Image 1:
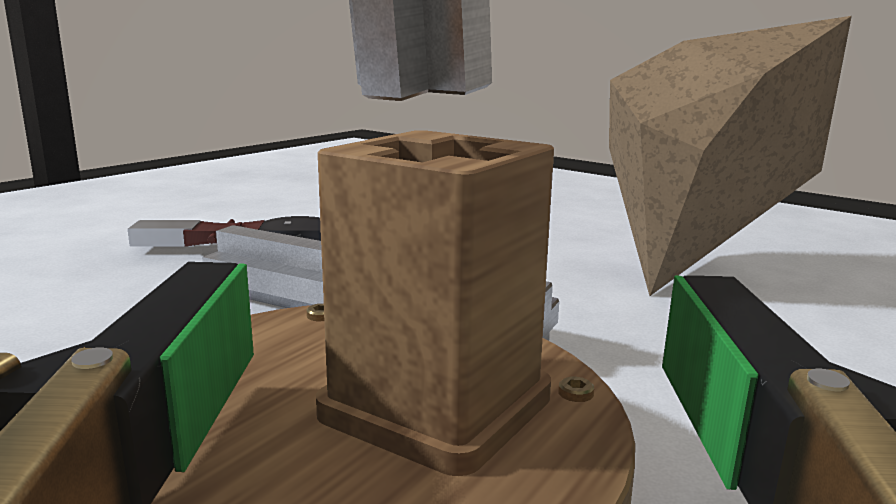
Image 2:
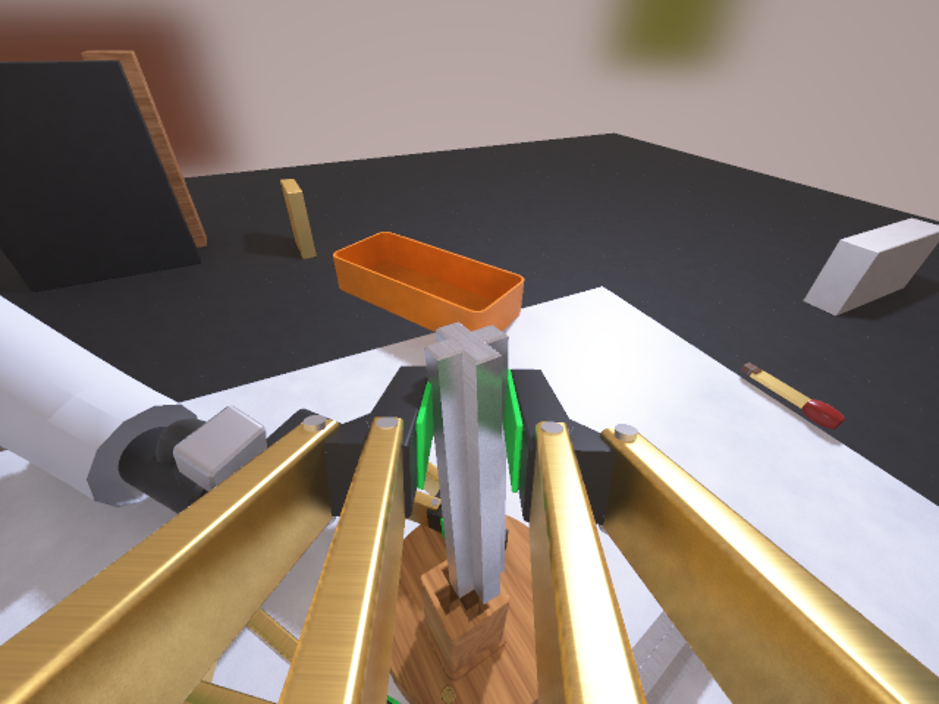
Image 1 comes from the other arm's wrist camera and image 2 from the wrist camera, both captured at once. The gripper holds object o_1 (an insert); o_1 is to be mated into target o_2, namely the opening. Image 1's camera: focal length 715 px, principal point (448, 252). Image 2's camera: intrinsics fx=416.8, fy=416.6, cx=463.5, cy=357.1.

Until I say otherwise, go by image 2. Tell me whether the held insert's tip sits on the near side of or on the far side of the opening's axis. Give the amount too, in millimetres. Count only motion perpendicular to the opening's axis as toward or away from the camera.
far side, 1 mm
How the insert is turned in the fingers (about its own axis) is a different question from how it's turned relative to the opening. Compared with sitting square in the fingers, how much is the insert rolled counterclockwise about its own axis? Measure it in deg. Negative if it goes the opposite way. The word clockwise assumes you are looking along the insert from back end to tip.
32
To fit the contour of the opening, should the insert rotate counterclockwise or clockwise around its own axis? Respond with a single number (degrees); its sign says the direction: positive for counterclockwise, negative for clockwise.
1
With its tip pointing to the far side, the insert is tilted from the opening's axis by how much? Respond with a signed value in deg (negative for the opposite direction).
-6
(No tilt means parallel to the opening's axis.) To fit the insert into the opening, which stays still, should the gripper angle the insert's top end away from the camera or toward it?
Angle the top end 6 degrees toward the camera.
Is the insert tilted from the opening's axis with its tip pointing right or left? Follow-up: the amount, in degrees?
right, 4 degrees
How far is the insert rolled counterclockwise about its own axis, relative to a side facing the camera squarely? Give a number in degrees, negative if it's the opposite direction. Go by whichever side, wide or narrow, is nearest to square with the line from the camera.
29
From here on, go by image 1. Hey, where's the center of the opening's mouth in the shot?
(439, 147)
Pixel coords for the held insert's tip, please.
(423, 87)
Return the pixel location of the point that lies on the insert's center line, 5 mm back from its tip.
(421, 56)
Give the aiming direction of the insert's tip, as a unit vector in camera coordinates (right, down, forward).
[0.06, 0.92, 0.40]
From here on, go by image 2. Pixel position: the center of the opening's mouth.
(464, 588)
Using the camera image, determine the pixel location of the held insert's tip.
(477, 577)
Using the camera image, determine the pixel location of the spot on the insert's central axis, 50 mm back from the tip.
(473, 496)
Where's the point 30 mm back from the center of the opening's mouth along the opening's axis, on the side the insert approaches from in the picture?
(465, 553)
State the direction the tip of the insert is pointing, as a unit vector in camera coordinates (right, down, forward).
[0.04, 0.84, 0.54]
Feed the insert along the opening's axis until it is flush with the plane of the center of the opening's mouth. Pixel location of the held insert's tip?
(476, 586)
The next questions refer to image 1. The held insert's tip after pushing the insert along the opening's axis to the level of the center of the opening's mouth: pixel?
(423, 142)
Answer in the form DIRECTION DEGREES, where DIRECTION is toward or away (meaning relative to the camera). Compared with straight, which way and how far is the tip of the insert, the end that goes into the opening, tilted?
away 5
